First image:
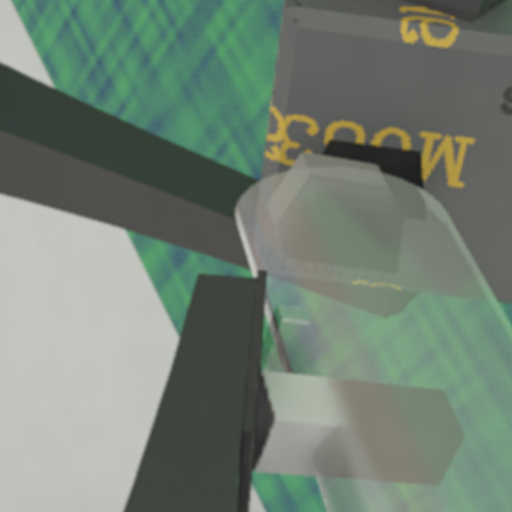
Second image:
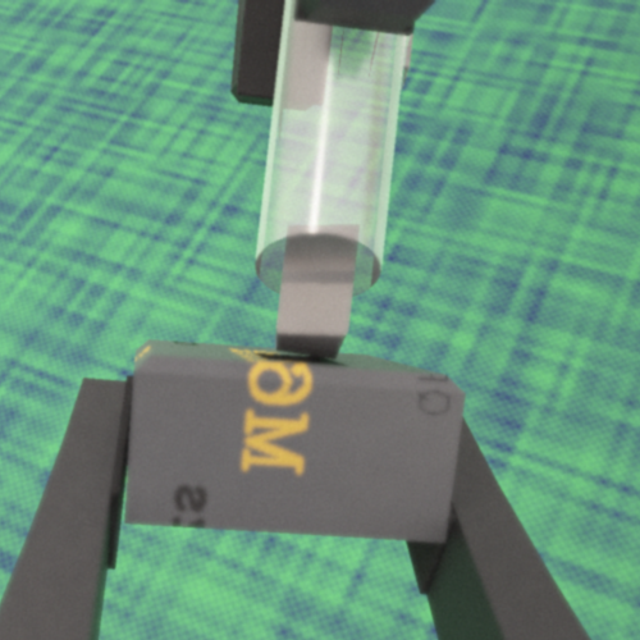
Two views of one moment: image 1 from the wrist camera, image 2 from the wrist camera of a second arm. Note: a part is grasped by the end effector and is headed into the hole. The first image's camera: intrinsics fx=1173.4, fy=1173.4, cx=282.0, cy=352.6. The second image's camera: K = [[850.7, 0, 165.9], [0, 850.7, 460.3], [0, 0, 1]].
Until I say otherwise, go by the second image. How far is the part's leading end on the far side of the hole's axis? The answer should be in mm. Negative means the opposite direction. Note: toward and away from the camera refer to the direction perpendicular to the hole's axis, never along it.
-4.1
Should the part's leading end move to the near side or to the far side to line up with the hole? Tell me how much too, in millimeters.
far side, 4.1 mm
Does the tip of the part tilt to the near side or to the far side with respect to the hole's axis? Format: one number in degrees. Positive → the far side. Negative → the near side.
-14
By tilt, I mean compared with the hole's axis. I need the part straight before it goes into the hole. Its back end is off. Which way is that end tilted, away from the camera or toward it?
Away from the camera.
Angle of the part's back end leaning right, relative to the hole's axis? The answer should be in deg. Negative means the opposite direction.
+1
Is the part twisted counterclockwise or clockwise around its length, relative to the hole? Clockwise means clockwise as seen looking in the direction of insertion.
clockwise
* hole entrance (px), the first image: (368, 179)
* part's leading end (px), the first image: (328, 183)
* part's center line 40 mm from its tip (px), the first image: (444, 444)
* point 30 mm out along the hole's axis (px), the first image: (378, 336)
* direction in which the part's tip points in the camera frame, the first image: [-0.20, -0.63, 0.75]
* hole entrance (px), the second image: (296, 358)
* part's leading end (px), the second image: (308, 345)
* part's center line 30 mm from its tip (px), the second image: (340, 56)
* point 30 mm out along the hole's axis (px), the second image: (326, 54)
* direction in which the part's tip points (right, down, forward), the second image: [-0.12, 0.99, -0.06]
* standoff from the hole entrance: 1.6 mm
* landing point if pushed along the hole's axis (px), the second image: (306, 361)
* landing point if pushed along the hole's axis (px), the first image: (328, 176)
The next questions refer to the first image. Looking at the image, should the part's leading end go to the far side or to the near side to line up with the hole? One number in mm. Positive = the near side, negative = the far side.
-0.5
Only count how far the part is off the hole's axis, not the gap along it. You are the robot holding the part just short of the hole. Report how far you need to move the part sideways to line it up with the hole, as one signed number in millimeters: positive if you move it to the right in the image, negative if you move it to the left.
+4.3 mm
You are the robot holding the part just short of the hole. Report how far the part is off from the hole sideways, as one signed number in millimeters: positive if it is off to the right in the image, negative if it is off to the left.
-4.3 mm
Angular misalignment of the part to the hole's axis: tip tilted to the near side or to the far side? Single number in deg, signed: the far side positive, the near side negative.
-6
